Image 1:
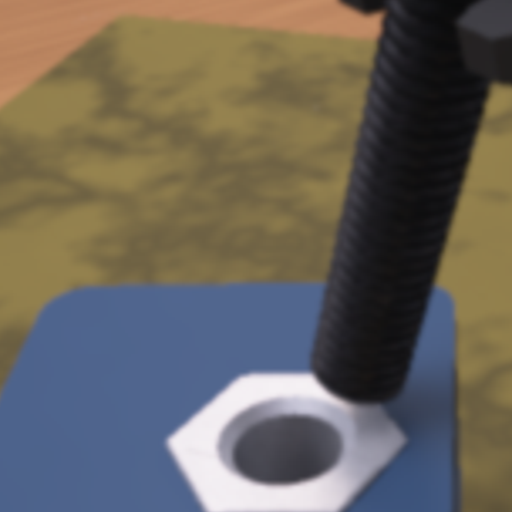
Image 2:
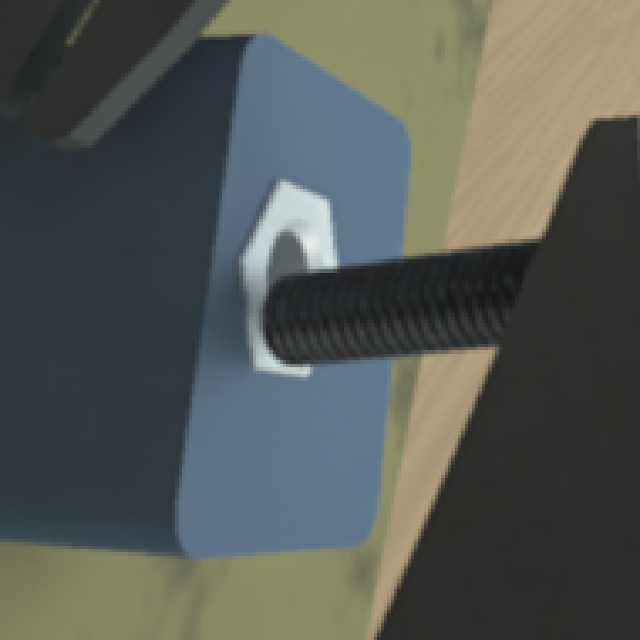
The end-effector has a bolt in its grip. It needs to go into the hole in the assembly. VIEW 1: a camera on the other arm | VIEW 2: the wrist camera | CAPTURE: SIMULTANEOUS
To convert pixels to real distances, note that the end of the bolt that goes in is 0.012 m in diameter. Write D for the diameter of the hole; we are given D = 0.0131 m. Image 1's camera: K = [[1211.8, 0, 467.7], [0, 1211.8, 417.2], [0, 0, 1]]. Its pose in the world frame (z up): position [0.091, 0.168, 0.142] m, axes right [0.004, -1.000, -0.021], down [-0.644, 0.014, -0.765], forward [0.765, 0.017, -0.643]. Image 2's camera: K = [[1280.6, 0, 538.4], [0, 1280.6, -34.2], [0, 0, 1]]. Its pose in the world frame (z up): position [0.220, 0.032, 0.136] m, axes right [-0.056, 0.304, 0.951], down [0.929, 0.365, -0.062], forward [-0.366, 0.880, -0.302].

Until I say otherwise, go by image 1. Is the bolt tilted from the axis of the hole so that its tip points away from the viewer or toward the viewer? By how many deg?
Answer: Away, 7°
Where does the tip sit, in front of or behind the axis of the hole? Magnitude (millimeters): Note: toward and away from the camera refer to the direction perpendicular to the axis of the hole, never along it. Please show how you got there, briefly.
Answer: Image 1: tip at (357, 373), hole at (286, 438)
Image 2: tip at (290, 320), hole at (295, 278)
Let g be the gap along the axis, d the offset away from image 1's camera, and s the offset to the right in image 1
s ≈ 9.3 mm
In image 1 it looks 6.4 mm out along the axis: 0.76 g + 0.65 d - 0.03 s = 6.4
In image 2 it looks 5.3 mm across the axis (down is positive): 1.0 d + 0.04 s = 5.3
Solving: g = 4.6 mm, d = 4.9 mm
Final answer: Behind, 4.9 mm
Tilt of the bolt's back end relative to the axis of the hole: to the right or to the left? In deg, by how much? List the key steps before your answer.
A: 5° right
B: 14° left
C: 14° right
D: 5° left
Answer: Tip at (357, 373)
30 mm back along its center line: (410, 162)
If it were straight, that would be at (334, 142)
The difference has a component of 71.7 px to the right
At about 9.78 px/mm, that's 71.7 / 9.78 = 7.3 mm
Its back end leans asin(7.3 / 30) = 14° that way, so its tip points to the left
Final answer: C
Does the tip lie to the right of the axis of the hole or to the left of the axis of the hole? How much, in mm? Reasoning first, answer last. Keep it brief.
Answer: Tip at (357, 373), hole at (286, 438)
Gap along the axis ≈ 4.6 mm
Pushed straight in, it lands at (360, 402)
Its miss has a component of 78.4 px to the right
Scale that way ≈ 8.46 px/mm
Offset = 78.4 / 8.46 = 9.3 mm
Final answer: Right, 9.3 mm
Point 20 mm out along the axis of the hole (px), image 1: (264, 297)
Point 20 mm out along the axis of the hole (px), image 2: (430, 280)
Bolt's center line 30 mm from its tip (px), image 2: (481, 297)
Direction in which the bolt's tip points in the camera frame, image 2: [-0.84, 0.23, 0.49]
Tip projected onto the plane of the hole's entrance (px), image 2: (259, 320)
